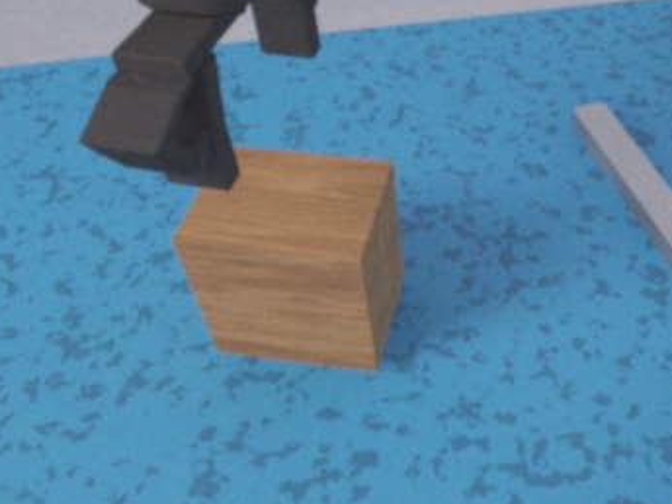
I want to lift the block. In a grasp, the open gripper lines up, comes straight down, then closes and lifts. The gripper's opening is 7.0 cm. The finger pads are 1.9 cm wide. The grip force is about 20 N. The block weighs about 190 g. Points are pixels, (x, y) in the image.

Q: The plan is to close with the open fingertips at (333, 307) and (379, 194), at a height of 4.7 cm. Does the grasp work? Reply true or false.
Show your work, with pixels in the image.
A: Way in: clear.
The fingers overlap it by 2.6 cm from their tips.
Width at the pads: 6.0 cm
Once gripped, the pads press on it head-on.
Weight: about 190 g
Center of mass: (302, 260), 2.6 cm horizontally from the middle of where it's gripped
The pads can hold that.
Answer: true
